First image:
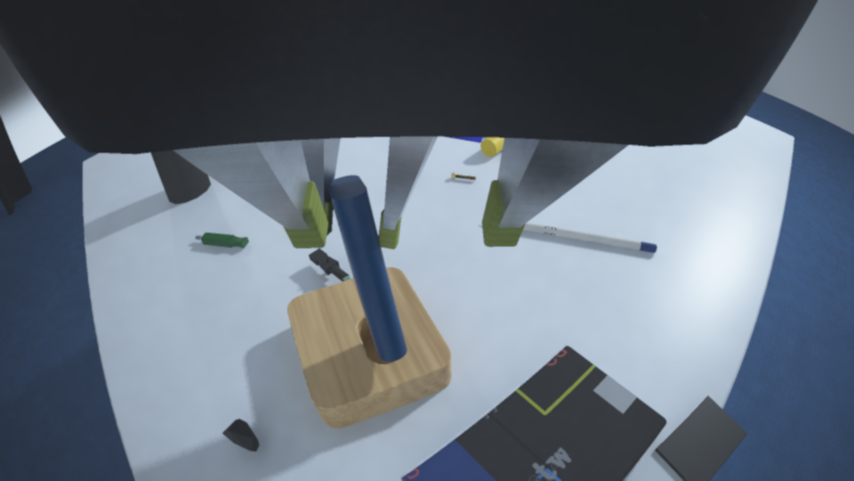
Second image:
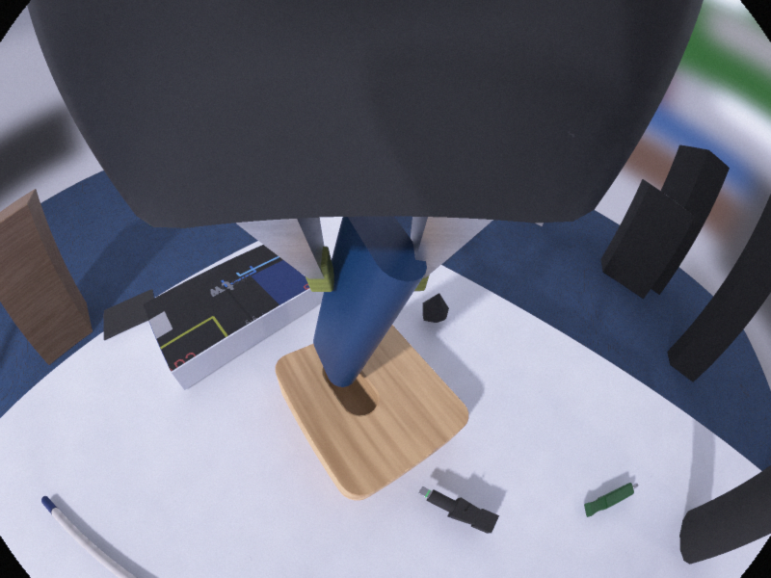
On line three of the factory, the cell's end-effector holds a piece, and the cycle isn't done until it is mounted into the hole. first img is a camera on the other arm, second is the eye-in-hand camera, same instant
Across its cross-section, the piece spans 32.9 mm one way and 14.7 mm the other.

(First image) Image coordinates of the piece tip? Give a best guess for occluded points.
(388, 341)

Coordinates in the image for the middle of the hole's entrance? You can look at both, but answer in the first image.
(378, 337)

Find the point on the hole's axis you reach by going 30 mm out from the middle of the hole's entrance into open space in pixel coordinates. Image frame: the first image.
(370, 300)

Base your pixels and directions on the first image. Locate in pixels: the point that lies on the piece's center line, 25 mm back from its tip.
(377, 302)

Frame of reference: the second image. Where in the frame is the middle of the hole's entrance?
(350, 384)

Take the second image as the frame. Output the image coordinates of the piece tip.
(334, 357)

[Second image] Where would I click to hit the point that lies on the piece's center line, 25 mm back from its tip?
(343, 335)

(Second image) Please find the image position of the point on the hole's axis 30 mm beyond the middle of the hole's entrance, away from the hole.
(354, 351)

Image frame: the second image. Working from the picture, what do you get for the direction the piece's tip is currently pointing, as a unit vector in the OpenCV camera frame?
[-0.30, 0.59, 0.75]

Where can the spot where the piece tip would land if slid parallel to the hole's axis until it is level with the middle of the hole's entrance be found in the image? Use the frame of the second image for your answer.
(334, 368)

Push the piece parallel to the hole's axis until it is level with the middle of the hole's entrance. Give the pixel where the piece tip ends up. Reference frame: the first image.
(390, 352)

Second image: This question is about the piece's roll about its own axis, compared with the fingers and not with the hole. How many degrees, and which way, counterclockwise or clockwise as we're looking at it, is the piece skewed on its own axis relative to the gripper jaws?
28 degrees counterclockwise

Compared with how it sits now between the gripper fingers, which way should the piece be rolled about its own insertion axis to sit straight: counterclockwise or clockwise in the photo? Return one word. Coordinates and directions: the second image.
clockwise

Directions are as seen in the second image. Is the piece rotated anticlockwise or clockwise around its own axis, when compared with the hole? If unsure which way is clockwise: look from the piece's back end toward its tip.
clockwise

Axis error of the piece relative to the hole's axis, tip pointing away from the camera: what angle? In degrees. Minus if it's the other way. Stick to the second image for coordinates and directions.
+10

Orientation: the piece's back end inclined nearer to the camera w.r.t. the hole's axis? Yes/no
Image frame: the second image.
yes

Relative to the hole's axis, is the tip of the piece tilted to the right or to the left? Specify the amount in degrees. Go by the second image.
9 degrees left

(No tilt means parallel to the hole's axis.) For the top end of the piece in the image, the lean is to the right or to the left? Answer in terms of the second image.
right

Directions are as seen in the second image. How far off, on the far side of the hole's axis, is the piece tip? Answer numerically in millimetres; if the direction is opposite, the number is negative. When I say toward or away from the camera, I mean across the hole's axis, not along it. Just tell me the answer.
+9

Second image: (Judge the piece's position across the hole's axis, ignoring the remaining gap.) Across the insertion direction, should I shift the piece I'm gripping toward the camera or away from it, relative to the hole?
I should shift it toward the camera.
